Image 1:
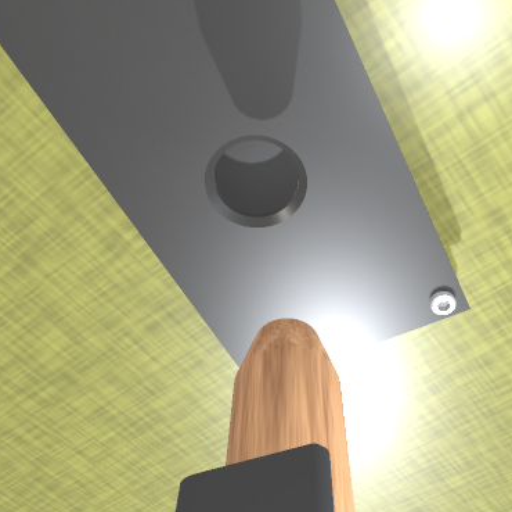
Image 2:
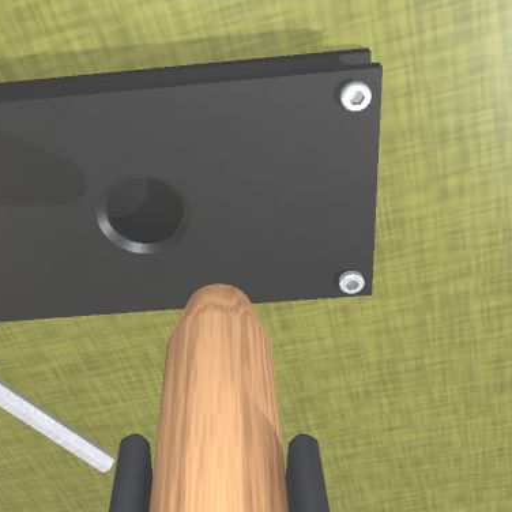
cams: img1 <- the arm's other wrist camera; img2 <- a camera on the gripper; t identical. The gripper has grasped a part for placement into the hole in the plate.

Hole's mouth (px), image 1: [255, 183]
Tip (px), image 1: [287, 343]
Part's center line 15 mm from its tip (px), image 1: [287, 407]
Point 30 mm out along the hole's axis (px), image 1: [247, 261]
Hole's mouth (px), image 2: [143, 215]
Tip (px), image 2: [219, 308]
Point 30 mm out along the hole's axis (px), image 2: [125, 301]
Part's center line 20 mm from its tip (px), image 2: [219, 396]
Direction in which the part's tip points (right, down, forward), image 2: [0.00, -0.50, 0.87]
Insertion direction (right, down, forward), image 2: [0.00, -0.50, 0.87]
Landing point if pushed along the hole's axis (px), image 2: [219, 214]
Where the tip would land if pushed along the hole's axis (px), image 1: [287, 247]

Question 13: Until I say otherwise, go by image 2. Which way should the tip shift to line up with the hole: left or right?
Left

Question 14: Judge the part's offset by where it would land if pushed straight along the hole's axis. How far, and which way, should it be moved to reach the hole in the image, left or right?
17.8 mm left

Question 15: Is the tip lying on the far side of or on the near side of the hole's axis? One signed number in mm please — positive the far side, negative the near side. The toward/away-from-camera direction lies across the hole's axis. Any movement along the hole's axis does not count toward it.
-2.6

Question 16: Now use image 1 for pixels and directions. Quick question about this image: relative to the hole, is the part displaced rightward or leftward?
It's displaced rightward.

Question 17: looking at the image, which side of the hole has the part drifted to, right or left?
right

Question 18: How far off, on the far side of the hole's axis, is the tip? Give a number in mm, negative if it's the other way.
16.3

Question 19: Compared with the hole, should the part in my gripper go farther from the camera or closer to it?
It should go closer to the camera.
